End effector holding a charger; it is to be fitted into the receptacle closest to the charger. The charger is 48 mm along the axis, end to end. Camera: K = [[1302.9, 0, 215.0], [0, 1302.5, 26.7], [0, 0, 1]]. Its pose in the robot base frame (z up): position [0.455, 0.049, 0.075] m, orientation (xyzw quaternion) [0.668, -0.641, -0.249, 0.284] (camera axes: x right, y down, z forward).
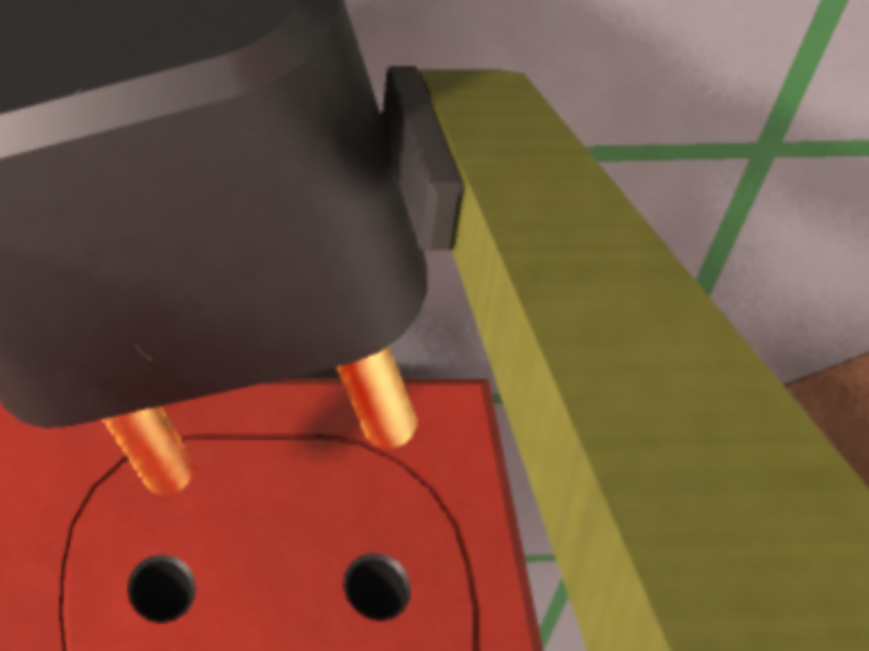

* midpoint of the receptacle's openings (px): [269, 587]
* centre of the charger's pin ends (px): [279, 451]
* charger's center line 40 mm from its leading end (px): [110, 122]
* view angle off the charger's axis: 34 degrees
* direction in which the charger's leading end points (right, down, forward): [0.30, 0.73, 0.62]
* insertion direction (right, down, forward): [-0.05, 0.72, 0.70]
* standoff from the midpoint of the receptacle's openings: 15 mm
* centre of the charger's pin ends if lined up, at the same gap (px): [284, 512]
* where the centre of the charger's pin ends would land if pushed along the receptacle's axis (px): [265, 529]
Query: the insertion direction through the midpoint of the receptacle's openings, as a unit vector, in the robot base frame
[-1.00, 0.00, 0.00]
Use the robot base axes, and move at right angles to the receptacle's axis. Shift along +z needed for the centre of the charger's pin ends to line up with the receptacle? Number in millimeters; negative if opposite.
5
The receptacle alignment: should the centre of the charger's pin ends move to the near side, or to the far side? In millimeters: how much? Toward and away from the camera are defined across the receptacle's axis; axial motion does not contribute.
near side, 5 mm
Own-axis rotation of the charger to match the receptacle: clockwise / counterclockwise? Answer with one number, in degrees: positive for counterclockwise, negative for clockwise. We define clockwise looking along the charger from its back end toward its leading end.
-1
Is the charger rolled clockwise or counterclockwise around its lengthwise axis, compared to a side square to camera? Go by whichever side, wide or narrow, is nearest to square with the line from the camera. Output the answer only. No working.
clockwise
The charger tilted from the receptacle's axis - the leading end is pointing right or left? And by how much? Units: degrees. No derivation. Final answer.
right, 21 degrees
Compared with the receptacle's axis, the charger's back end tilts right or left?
left
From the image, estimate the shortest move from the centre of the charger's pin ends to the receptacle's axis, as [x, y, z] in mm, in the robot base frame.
[0.0, -0.1, 5.3]
